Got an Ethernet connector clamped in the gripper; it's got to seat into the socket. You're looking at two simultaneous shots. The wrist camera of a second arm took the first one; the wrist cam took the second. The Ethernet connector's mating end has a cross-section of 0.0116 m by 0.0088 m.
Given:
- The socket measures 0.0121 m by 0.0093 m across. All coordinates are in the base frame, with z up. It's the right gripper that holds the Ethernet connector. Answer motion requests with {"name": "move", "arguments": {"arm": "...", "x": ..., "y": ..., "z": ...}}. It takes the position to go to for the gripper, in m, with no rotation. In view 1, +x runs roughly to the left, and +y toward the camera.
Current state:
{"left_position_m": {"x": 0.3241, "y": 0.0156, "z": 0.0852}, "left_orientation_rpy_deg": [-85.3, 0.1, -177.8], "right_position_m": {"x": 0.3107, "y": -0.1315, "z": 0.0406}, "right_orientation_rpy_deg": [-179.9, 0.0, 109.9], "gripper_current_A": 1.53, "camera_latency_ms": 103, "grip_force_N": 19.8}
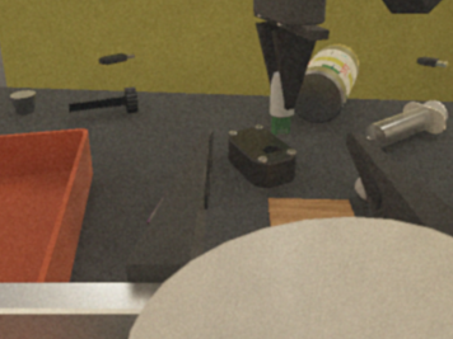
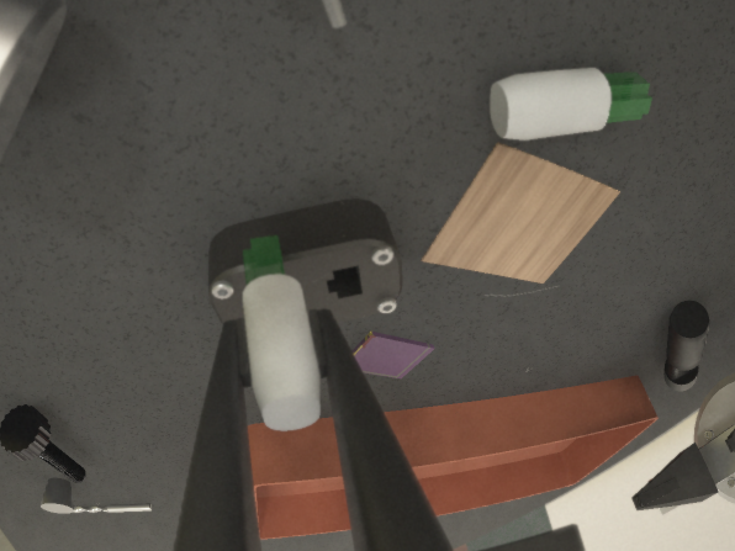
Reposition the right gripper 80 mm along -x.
{"name": "move", "arguments": {"arm": "right", "x": 0.2307, "y": -0.1315, "z": 0.0406}}
